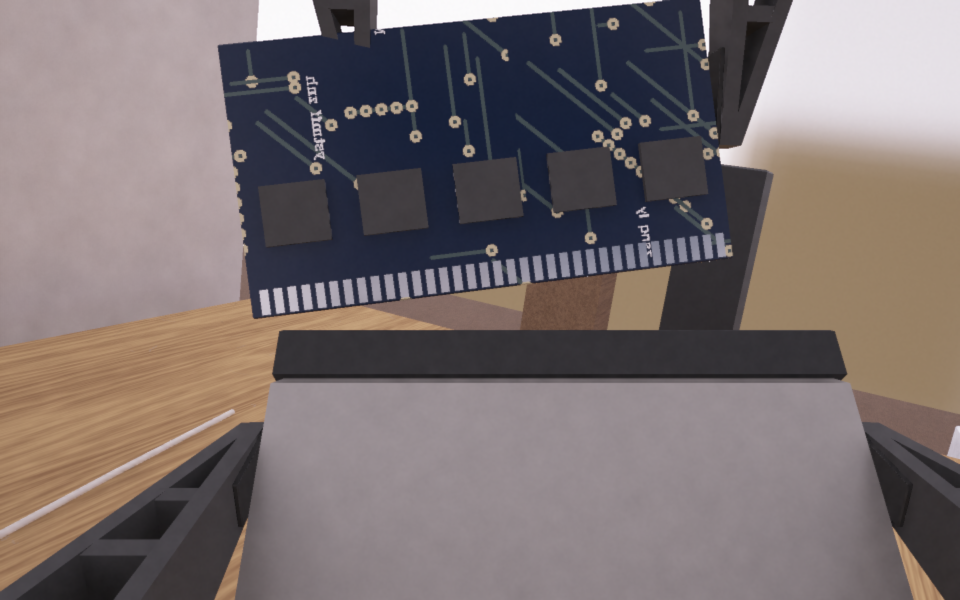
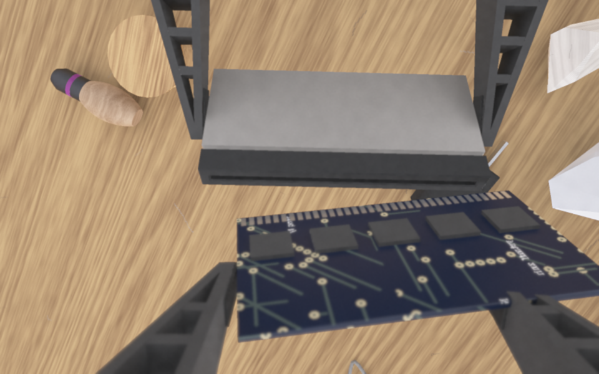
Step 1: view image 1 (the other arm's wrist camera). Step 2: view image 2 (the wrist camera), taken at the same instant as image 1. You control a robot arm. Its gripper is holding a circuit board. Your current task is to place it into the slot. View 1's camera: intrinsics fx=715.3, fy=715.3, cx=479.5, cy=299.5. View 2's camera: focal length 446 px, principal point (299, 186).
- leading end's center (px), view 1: (498, 288)
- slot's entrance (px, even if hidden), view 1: (554, 341)
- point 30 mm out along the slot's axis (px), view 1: (544, 181)
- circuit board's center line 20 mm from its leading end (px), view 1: (481, 154)
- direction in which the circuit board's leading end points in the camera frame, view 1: [0.13, 0.99, 0.01]
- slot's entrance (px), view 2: (343, 181)
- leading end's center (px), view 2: (376, 206)
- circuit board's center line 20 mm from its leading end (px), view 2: (402, 250)
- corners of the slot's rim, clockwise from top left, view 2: (213, 176), (473, 182), (471, 186), (214, 180)
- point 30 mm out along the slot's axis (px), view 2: (348, 289)
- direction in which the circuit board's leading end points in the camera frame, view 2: [-0.13, -0.45, 0.89]
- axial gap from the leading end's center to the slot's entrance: 8.2 mm
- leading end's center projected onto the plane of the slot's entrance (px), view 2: (374, 179)
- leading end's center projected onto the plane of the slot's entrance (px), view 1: (499, 337)
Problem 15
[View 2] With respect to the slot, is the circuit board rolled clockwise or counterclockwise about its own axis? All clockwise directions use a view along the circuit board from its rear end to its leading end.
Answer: counterclockwise
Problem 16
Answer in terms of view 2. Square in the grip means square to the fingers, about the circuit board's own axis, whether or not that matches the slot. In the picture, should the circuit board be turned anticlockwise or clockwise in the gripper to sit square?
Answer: clockwise
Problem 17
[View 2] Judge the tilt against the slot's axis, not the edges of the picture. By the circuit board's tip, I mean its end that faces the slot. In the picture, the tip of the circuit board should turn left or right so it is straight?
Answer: right
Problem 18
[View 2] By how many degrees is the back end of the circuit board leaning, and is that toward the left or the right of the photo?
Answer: 12°, toward the right.
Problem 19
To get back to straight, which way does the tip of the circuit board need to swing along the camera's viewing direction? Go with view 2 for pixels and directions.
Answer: Toward the camera
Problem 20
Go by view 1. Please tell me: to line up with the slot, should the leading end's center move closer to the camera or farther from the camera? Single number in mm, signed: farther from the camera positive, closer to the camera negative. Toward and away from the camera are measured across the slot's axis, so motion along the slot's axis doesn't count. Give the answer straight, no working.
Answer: 1.9
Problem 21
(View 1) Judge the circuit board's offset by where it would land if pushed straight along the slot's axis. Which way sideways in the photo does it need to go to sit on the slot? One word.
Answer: right
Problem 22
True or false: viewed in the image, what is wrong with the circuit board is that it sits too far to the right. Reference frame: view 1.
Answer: False
